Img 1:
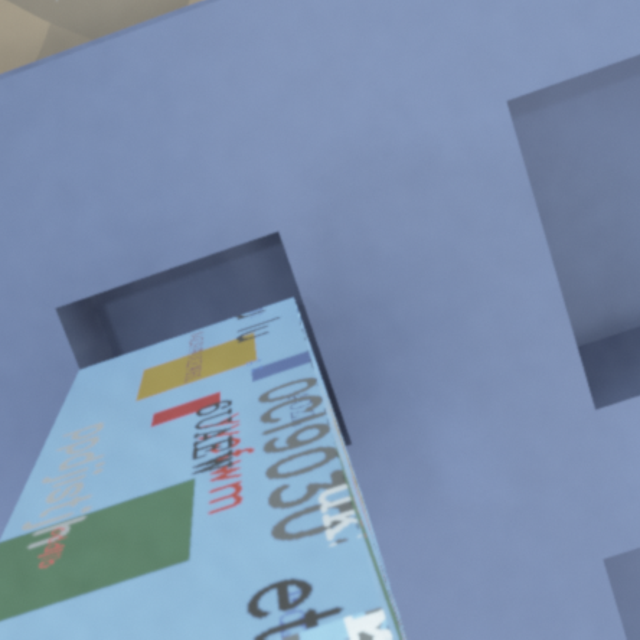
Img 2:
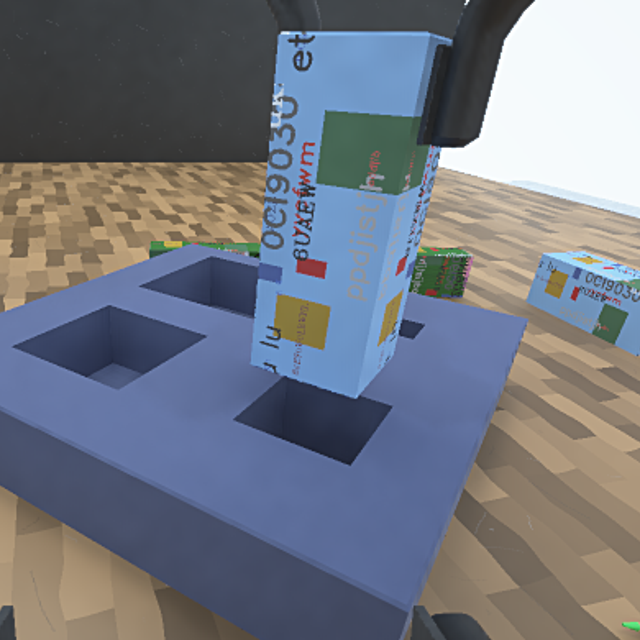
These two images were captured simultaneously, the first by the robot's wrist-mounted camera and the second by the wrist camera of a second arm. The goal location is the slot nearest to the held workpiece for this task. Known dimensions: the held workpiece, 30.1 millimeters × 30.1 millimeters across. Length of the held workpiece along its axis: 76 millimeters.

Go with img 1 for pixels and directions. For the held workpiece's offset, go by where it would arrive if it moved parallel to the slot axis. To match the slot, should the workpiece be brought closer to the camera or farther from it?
Closer
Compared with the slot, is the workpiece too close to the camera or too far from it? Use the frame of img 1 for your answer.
Too far
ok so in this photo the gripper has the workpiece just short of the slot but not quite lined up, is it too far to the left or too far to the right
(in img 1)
too far to the right
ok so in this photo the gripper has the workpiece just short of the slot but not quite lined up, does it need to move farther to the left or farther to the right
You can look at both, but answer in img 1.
farther to the left
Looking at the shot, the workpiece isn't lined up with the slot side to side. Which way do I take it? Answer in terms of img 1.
Left
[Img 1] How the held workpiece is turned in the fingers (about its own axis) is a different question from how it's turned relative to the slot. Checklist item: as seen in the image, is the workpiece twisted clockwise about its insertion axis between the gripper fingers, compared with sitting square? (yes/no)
No
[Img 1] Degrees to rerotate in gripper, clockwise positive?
+19°
